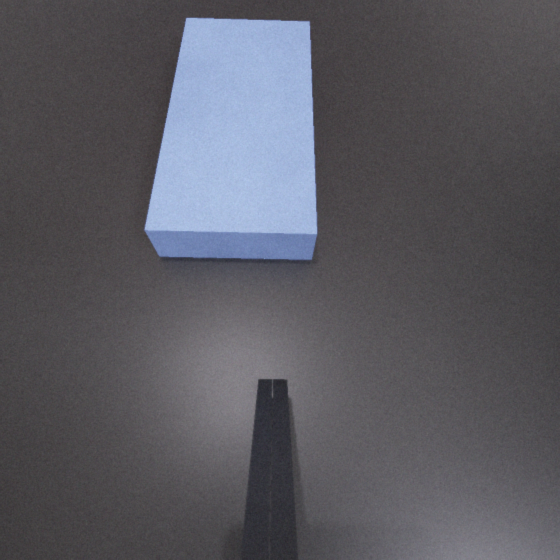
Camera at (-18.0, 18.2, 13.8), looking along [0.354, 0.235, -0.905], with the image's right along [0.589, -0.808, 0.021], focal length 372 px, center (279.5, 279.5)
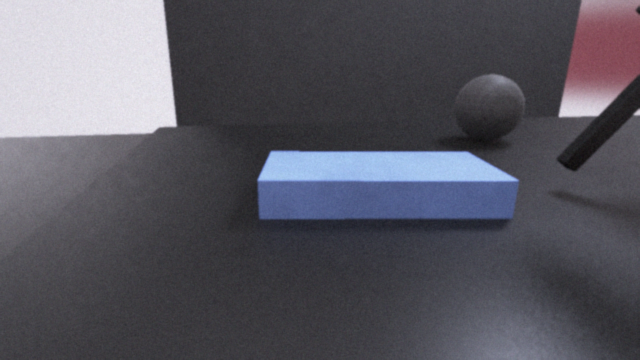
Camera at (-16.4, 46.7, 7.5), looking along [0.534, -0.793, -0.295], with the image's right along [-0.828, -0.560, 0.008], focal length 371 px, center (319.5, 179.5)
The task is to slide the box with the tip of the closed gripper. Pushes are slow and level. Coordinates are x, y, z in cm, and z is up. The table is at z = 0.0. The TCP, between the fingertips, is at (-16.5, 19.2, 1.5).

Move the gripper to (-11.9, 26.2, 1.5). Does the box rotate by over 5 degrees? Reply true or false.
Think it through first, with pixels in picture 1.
The push goes from (272, 392) to (203, 193).
In picture 1, it goes mostly up.
The center of mass is at (242, 126). Projected to the push's height, it's at (241, 117).
The push's line passes left of the center of mass.
Pushing up, left of the center of mass, turns it clockwise.
Answer: true

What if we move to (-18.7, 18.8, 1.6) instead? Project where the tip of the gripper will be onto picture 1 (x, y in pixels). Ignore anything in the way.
(241, 461)

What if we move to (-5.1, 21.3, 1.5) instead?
(388, 149)

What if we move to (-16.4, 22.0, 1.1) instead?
(210, 341)
